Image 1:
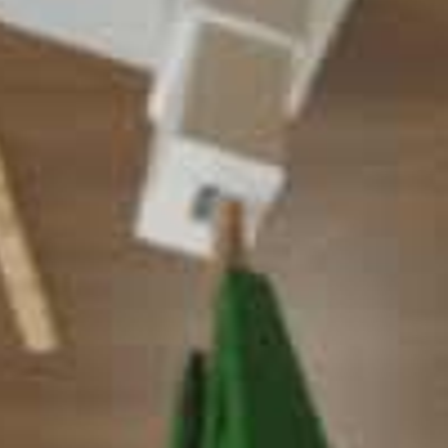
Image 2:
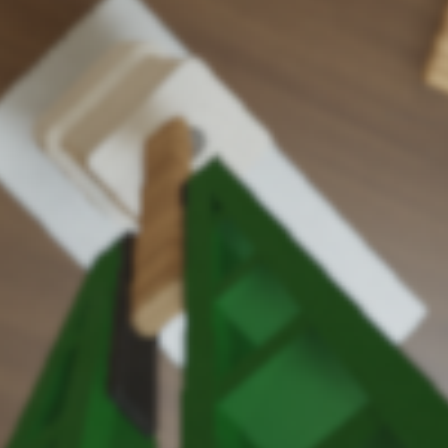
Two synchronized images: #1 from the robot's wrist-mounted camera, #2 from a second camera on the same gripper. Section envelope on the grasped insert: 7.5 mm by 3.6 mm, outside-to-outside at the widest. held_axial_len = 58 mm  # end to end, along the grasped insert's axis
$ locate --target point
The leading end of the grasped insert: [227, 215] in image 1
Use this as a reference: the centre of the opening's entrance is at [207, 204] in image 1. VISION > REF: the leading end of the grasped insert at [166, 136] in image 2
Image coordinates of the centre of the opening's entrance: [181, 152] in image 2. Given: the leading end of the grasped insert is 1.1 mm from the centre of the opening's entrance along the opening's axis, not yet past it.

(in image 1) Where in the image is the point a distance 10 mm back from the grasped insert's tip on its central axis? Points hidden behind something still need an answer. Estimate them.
[227, 247]
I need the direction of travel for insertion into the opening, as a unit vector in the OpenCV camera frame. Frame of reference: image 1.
[0.10, -0.72, 0.69]
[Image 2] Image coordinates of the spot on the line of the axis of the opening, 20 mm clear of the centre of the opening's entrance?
[217, 167]
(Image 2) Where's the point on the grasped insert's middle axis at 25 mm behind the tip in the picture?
[166, 194]
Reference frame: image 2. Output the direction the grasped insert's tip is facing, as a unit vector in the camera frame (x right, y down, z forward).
[0.00, -0.15, 0.99]
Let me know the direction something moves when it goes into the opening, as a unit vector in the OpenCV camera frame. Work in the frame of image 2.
[-0.22, 0.05, 0.98]
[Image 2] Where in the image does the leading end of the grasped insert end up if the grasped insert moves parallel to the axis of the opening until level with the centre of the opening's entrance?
[165, 135]
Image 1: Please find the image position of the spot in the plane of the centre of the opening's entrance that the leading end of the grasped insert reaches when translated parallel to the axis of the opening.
[228, 210]
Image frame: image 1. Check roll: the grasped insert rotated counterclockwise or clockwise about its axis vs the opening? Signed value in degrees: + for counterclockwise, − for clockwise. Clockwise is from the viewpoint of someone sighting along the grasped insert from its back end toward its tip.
-1
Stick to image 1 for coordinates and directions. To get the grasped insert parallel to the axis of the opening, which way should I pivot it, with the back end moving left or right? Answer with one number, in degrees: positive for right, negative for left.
-4
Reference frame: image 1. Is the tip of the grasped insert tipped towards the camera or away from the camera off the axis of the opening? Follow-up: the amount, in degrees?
16° away
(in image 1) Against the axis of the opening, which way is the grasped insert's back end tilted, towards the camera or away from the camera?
Towards
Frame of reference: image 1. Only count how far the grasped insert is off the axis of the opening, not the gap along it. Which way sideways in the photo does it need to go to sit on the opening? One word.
left
